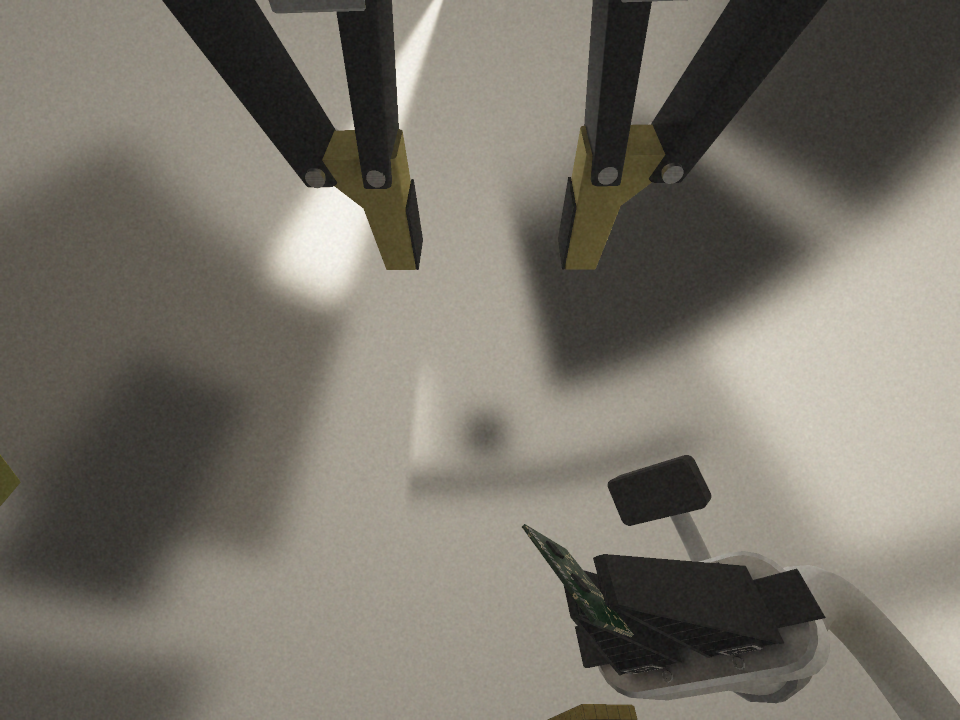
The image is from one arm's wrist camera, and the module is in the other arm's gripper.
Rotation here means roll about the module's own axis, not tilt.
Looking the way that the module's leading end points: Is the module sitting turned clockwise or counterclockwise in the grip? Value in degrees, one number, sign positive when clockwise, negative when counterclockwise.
27
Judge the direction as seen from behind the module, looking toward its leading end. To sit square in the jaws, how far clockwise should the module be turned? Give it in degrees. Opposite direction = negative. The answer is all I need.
-27
